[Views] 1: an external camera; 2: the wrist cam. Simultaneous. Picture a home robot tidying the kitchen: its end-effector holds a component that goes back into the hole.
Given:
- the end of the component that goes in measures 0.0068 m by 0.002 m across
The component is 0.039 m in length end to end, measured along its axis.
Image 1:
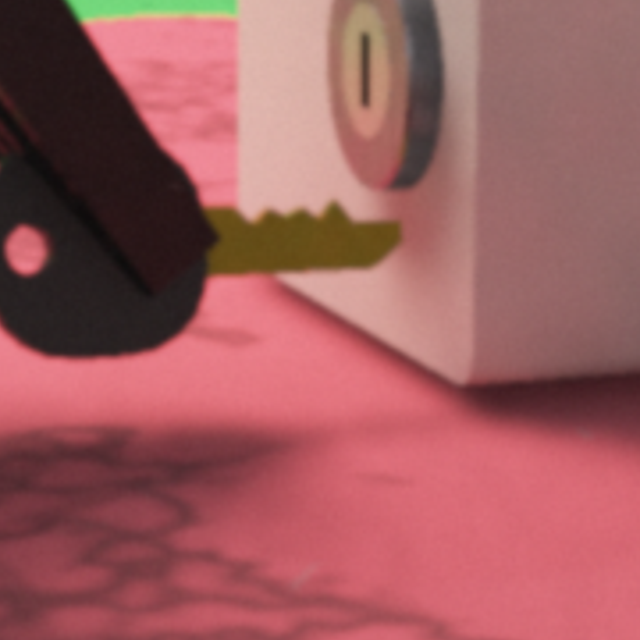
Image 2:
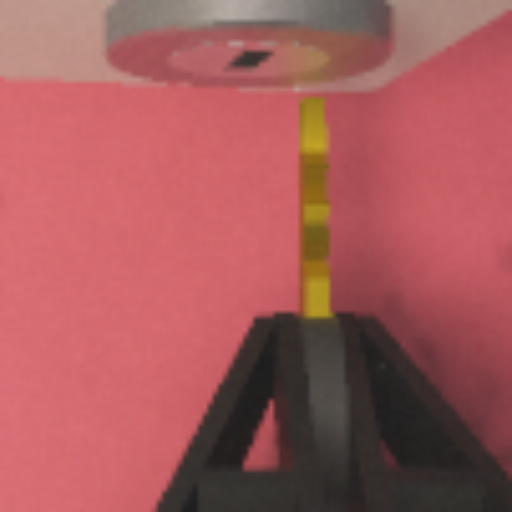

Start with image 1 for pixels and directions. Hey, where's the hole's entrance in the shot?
(365, 70)
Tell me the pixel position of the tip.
(398, 231)
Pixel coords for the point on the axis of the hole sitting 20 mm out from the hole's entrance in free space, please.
(160, 75)
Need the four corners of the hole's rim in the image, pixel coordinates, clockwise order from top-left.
(361, 31), (370, 34), (369, 109), (360, 106)
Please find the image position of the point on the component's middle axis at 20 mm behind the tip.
(190, 242)
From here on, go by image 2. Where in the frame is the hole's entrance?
(248, 59)
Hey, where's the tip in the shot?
(312, 100)
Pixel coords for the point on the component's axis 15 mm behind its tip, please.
(314, 272)
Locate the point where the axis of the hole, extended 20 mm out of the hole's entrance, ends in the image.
(250, 315)
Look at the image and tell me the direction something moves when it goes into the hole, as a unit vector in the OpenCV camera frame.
[0.00, -0.99, 0.15]
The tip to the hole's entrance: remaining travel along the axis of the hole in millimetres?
0.1 mm
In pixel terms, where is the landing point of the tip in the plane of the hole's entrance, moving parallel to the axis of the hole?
(312, 98)
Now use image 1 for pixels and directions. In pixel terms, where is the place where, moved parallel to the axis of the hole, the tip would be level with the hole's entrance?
(399, 231)
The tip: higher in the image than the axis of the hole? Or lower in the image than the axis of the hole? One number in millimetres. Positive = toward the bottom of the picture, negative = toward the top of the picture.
15.2
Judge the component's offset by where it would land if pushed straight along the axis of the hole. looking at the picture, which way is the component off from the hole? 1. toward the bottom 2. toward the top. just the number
1
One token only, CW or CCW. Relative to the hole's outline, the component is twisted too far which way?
CCW
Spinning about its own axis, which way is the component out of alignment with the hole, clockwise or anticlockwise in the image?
It's out anticlockwise.
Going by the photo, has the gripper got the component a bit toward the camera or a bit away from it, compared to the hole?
A bit toward the camera, 7.1 mm.
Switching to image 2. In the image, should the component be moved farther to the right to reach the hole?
No
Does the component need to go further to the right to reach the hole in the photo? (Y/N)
N
